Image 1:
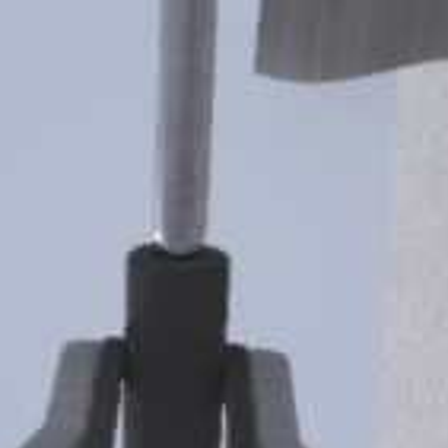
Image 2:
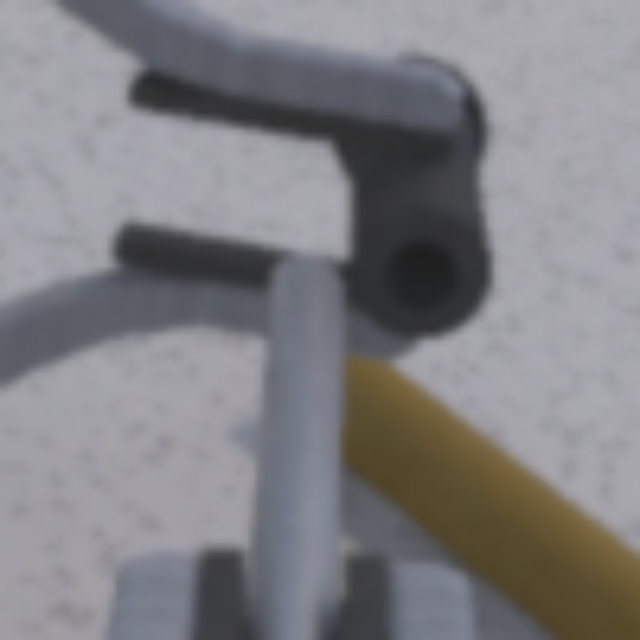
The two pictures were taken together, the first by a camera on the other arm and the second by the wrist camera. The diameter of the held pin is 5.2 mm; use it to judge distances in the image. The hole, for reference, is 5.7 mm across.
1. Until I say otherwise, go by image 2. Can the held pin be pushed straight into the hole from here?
No. Shift the held pin 9 mm to the right and 1 mm further from the camera. Then push it straight in.
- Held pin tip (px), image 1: (178, 253)
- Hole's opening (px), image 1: (178, 254)
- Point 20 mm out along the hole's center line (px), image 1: (186, 62)
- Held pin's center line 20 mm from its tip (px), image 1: (187, 44)
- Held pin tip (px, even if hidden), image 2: (306, 274)
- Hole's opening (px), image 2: (421, 275)
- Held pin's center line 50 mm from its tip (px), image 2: (292, 610)
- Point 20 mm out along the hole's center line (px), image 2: (429, 384)
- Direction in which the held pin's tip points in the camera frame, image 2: [0.03, -0.44, 0.90]
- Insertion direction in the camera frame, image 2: [0.03, -0.44, 0.90]
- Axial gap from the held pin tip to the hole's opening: 3 mm
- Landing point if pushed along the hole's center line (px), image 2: (307, 261)
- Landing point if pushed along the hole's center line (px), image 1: (177, 279)
